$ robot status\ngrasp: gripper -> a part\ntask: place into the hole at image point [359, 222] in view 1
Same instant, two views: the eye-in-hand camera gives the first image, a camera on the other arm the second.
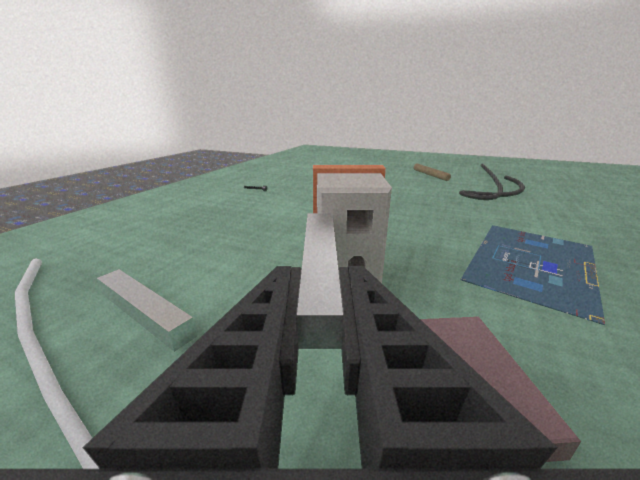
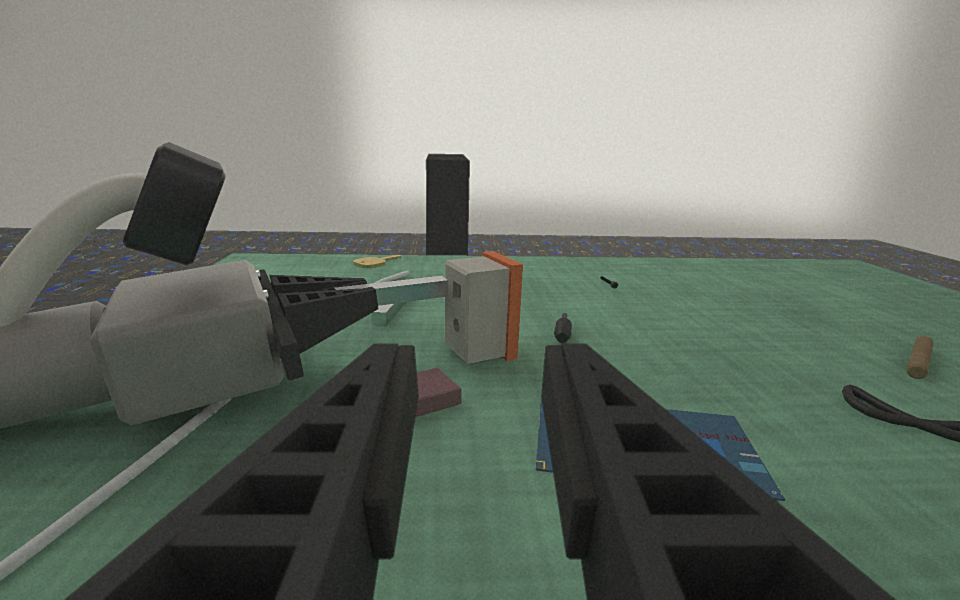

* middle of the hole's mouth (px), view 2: (456, 292)
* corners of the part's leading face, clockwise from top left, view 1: (307, 213), (332, 213), (331, 235), (308, 235)
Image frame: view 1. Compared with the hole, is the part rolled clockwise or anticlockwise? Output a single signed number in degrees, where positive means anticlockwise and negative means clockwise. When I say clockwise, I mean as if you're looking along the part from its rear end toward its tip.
0
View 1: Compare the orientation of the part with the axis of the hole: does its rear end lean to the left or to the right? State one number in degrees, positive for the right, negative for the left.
0
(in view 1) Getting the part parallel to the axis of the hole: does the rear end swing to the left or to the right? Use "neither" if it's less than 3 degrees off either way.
neither
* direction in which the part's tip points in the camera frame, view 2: [0.88, -0.13, 0.45]
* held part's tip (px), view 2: (444, 286)
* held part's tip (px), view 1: (320, 224)
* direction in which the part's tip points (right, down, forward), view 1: [0.00, -0.43, 0.90]
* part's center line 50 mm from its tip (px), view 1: (320, 308)
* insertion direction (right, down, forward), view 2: [0.88, -0.13, 0.45]
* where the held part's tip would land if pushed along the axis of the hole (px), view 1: (320, 224)
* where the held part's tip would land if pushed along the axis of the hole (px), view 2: (444, 285)
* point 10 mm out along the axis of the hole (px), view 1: (363, 232)
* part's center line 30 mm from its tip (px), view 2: (391, 292)
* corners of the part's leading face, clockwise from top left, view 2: (441, 275), (448, 280), (448, 296), (441, 291)
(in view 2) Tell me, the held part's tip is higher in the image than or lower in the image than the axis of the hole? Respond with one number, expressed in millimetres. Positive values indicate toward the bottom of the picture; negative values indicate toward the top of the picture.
-4
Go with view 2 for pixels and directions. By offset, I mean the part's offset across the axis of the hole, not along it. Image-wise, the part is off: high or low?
High
